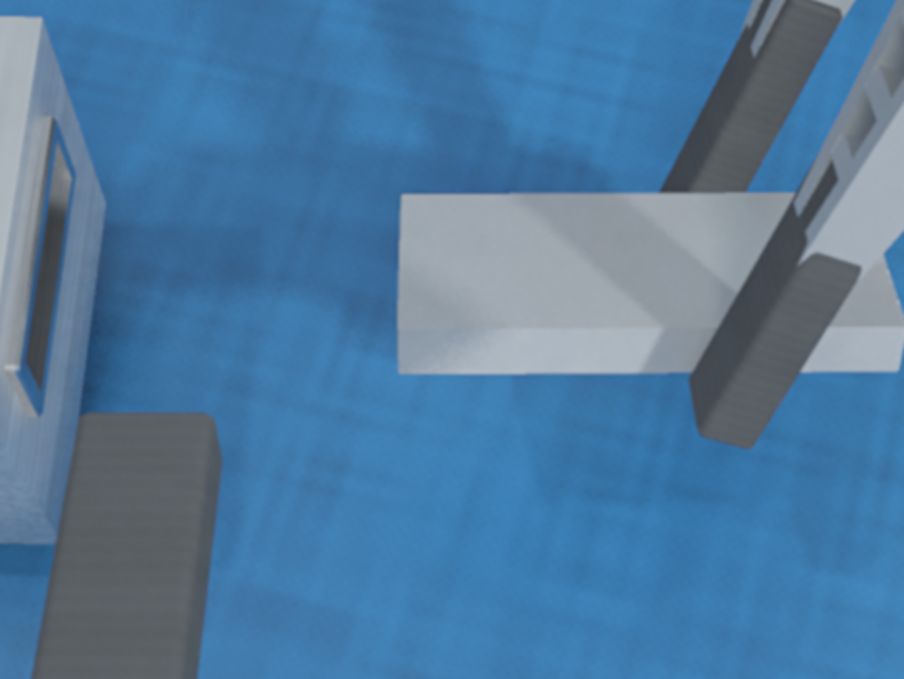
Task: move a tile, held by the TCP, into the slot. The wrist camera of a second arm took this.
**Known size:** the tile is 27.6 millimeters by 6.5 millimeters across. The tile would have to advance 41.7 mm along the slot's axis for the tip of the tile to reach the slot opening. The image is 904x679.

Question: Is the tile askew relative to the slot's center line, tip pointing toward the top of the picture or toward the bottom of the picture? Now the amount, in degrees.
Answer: 1.8° down

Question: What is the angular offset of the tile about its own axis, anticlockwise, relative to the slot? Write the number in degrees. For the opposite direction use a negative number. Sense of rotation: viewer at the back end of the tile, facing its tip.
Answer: -25.1

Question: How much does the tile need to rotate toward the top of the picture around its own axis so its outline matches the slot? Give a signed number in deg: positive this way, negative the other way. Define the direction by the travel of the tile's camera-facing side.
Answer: -25.1

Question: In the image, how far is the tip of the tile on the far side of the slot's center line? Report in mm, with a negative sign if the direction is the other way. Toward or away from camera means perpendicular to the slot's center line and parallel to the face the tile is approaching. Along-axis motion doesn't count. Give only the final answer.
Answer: 1

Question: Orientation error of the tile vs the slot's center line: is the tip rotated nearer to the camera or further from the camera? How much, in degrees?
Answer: 1.2° nearer

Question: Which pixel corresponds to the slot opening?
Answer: [49, 265]

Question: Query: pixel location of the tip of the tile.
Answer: [399, 280]

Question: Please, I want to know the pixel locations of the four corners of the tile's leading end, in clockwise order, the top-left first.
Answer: [400, 194], [401, 237], [398, 374], [397, 329]

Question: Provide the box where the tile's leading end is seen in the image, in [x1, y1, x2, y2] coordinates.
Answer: [397, 194, 401, 374]

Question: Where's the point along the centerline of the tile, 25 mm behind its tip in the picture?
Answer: [607, 279]

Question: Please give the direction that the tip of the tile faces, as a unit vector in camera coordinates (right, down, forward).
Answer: [-1.00, 0.01, -0.02]

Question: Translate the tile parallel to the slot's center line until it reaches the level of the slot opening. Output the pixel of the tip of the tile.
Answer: [51, 271]
